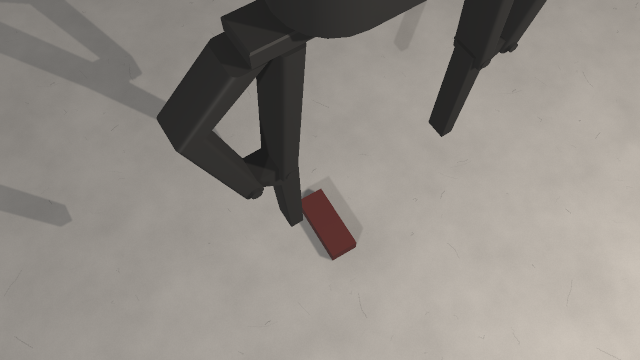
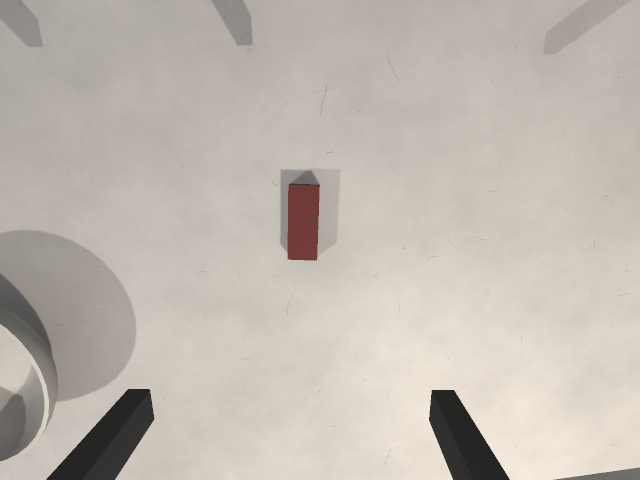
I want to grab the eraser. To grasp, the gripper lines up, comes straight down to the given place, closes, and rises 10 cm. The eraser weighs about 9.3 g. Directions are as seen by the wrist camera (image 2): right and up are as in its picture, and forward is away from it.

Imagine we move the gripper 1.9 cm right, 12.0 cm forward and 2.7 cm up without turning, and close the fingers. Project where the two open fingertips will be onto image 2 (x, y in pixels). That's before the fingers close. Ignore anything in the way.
(272, 274) and (398, 274)

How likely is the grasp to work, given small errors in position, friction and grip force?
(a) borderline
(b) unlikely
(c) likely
b

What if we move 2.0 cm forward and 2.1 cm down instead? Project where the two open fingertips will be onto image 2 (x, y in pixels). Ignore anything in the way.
(180, 434) and (411, 435)
